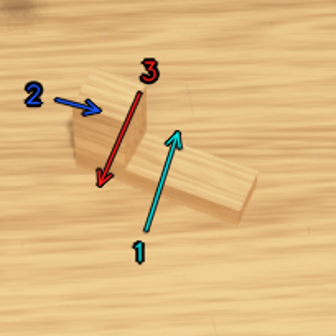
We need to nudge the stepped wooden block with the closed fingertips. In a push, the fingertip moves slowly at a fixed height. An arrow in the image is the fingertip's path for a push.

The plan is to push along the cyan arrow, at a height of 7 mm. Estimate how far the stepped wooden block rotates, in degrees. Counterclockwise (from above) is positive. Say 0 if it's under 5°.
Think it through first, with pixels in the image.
The push goes from [146, 230] to [177, 133].
In the image, it goes mostly up.
The center of mass is at [139, 144]. Projected to the push's height, it's at [139, 159].
The push's line passes right of the center of mass.
Pushing up, right of the center of mass, turns it counterclockwise.
Answer: 67
